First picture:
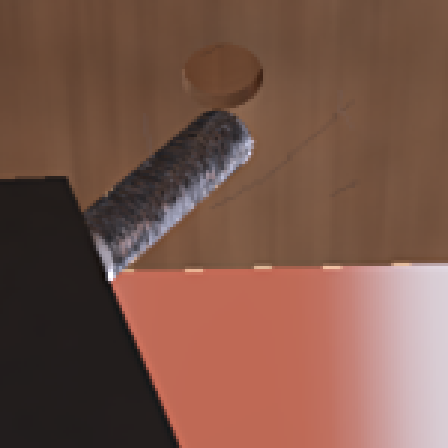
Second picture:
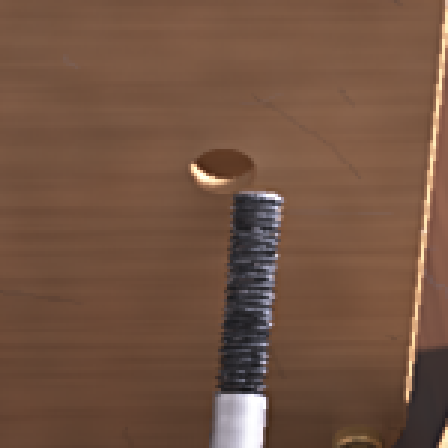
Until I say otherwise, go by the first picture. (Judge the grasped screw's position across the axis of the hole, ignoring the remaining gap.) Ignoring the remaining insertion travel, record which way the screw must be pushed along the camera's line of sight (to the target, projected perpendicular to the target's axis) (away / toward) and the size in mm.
Toward, 3.3 mm

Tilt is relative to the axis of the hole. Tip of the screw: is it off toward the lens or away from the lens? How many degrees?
Away from the lens, 9°

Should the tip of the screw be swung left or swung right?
It should be swung left.
